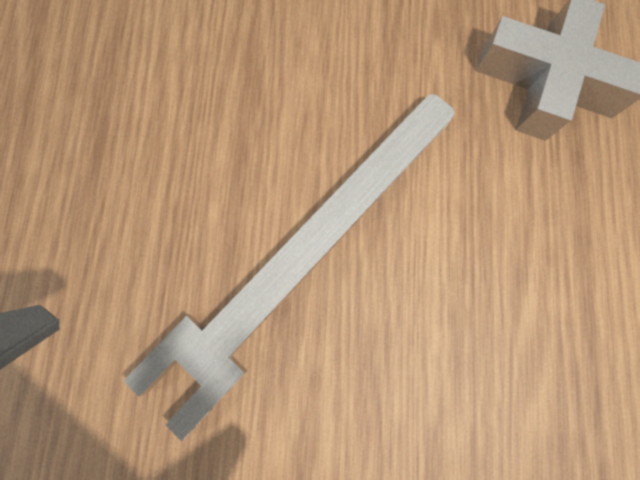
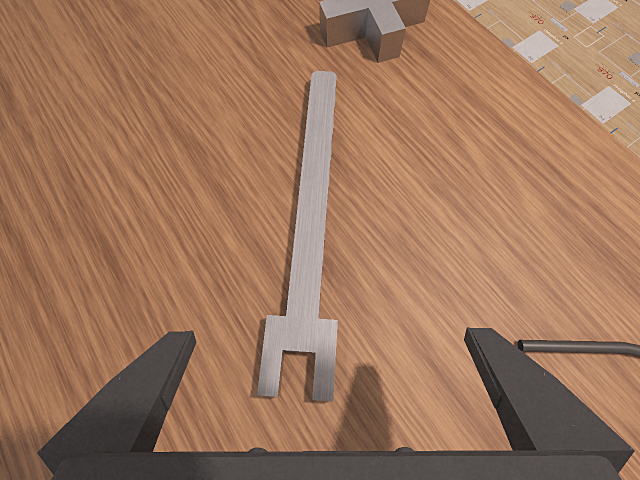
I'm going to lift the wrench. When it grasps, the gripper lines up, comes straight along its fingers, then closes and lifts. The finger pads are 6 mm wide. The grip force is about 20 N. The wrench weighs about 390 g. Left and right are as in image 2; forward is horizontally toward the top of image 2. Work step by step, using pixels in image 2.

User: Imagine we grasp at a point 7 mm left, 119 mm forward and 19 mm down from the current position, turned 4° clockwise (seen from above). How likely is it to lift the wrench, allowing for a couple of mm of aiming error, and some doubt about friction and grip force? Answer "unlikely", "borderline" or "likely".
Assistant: Open fingertips: (221, 107) and (410, 113)
Their height above the table: 58 mm
Way in: clear.
Between the pads: nothing. They close 59 mm to the side of it.
Answer: unlikely
